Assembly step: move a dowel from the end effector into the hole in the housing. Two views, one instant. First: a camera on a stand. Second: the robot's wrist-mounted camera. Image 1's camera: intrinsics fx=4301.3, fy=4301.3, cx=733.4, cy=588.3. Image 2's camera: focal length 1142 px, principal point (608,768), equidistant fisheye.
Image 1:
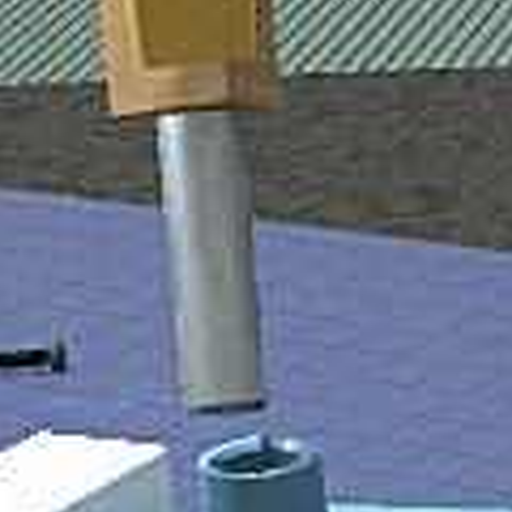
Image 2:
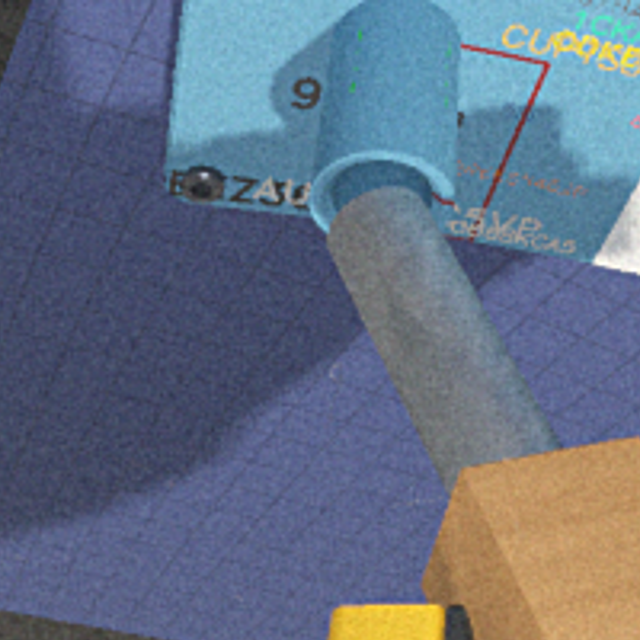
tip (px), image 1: (227,414)
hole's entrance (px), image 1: (259,456)
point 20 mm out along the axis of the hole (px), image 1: (240,304)
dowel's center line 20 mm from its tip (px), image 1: (211,255)
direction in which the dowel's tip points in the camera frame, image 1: [0.10, 0.99, -0.02]
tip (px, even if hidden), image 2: (373,220)
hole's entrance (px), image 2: (381,202)
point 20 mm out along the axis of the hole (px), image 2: (370,350)
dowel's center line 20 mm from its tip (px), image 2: (446,359)
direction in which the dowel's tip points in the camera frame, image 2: [-0.43, -0.87, 0.25]
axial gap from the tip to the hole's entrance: 5.8 mm
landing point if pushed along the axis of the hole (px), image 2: (377,181)
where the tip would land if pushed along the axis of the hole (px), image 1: (233,458)
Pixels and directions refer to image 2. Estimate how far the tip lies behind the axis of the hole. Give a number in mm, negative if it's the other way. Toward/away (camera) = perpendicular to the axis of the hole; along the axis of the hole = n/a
-3.2
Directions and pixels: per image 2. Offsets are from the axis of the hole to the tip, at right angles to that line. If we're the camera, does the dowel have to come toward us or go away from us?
away from us
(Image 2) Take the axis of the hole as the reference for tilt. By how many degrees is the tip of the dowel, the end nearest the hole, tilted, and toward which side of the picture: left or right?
22° to the left
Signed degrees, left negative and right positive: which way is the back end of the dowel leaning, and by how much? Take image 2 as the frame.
+22°
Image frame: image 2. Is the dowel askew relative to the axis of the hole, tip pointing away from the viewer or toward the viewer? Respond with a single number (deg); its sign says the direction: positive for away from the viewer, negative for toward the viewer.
5
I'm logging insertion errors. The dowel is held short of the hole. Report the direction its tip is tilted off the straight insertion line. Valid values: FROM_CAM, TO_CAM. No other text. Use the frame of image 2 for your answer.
FROM_CAM
